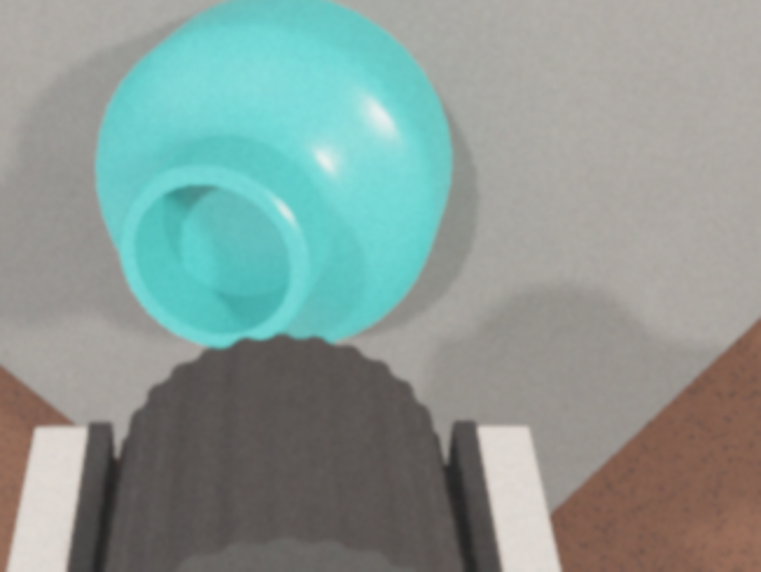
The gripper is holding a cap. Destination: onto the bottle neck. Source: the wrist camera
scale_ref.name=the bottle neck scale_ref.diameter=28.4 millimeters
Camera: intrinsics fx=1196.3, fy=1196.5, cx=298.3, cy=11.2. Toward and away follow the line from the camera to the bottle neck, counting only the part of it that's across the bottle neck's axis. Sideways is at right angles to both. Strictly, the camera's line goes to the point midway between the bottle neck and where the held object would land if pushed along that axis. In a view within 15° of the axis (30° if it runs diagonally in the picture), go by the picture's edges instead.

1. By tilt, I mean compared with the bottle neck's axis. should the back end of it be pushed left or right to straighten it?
left
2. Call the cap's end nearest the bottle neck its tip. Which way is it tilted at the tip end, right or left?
left
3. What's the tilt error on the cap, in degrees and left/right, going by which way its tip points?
16° left
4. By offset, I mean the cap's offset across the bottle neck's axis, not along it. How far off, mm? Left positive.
-20 mm
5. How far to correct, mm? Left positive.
20 mm
